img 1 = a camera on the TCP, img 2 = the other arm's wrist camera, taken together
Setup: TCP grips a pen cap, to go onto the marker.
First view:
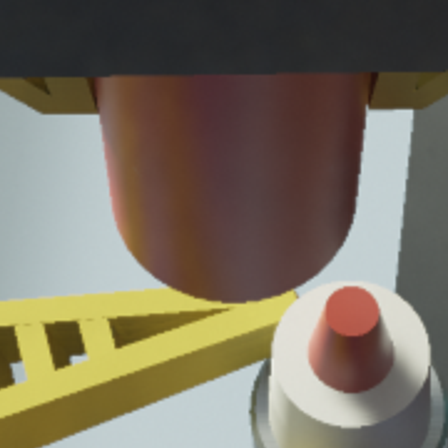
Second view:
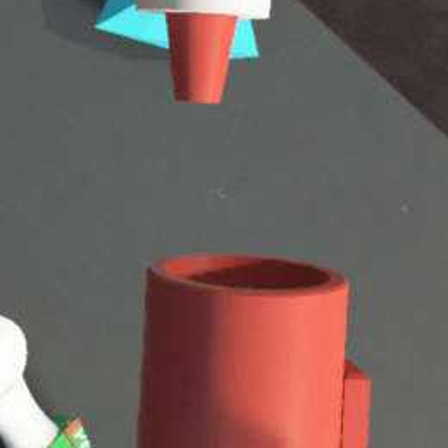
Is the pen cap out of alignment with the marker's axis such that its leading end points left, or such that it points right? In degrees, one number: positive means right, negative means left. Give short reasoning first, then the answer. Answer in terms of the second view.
Leading end at [247, 271]
10 mm back along its center line: [241, 378]
If it were straight, that would be at [242, 379]
The difference has a component of 0.9 px left
At about 10.54 px/mm, that's 0.9 / 10.54 = 0.1 mm
Its rear end leans asin(0.1 / 10) = 1° that way, so its leading end points right
Answer: +1
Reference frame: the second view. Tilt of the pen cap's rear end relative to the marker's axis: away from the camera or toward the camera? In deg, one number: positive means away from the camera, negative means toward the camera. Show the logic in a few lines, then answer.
Leading end at [247, 271]
10 mm back along its center line: [241, 378]
If it were straight, that would be at [242, 379]
The difference has a component of 1.0 px away from the camera
At about 2.48 px/mm, that's 1.0 / 2.48 = 0.4 mm
Its rear end leans asin(0.4 / 10) = 2° that way, so its leading end points toward the camera
Answer: +2
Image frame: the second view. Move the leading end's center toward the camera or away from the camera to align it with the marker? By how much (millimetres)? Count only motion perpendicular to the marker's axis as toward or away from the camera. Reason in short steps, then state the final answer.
The second view: leading end at [247, 271], marker at [197, 101]
The first view: leading end at [234, 192], marker at [351, 310]
Let g be the gap along the axis, d the offset away from the second view's camera, and s the offset to the right in the second view
s ≈ 5.8 mm
In the second view it looks 15.9 mm out along the axis: 1.0 g - 0.02 d = 15.9
In the first view it looks -9.4 mm across the axis (right is positive): 0.94 d - 0.34 s = -9.4
Solving: g = 15.7 mm, d = -7.9 mm
Answer: 7.9 mm away
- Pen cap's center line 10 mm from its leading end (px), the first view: [233, 129]
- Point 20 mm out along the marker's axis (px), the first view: [354, 202]
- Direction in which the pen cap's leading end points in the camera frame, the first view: [0.02, 0.51, 0.86]
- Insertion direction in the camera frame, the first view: [0.06, 0.51, 0.86]
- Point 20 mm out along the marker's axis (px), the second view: [187, 300]
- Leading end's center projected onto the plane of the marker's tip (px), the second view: [254, 106]
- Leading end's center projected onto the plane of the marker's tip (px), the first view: [242, 277]
